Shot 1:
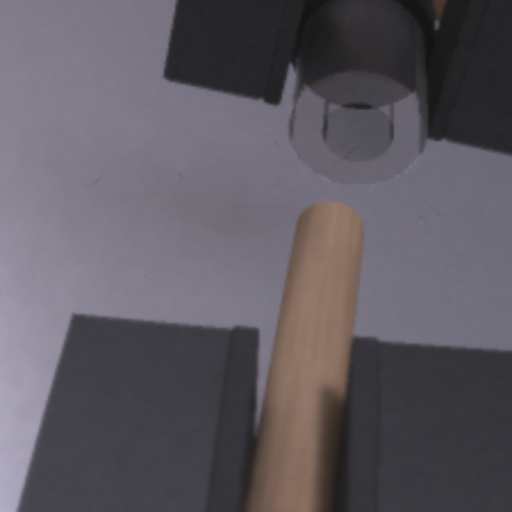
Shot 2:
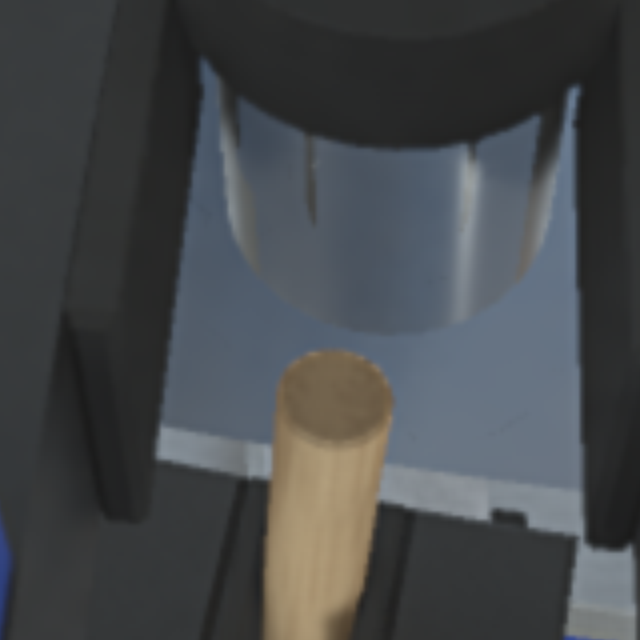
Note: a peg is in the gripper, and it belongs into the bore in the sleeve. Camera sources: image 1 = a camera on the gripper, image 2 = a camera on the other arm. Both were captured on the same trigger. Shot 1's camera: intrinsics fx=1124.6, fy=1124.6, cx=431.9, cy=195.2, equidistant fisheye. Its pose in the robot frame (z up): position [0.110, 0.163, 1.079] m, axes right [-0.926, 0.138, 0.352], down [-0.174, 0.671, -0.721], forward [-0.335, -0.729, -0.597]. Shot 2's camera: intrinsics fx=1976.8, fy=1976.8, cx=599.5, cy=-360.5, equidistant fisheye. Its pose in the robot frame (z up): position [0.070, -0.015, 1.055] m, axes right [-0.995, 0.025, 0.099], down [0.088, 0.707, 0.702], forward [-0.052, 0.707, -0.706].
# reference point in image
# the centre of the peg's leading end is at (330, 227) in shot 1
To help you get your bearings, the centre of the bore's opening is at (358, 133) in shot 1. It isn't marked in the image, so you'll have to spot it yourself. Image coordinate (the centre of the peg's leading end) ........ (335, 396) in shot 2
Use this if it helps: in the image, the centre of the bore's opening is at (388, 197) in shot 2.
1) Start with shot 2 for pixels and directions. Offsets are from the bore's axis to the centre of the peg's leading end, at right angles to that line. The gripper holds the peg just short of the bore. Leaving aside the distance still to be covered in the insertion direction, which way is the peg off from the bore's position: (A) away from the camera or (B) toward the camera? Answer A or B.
B

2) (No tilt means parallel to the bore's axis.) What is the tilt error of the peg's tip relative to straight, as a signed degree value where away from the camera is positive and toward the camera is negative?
+3°

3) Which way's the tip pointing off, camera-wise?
Away from the camera.

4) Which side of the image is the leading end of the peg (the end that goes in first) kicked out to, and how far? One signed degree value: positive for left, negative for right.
-4°
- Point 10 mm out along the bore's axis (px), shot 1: (355, 189)
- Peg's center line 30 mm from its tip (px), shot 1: (296, 462)
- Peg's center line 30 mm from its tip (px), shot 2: (311, 603)
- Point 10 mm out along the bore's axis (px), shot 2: (385, 296)
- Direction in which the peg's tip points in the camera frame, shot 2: [0.16, -0.77, -0.62]
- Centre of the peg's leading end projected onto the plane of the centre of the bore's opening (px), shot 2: (333, 224)
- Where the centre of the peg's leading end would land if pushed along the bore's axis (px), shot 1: (338, 115)

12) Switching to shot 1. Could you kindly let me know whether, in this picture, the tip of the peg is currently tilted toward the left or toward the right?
The tip is tilted toward the right.

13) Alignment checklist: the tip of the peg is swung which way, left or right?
right
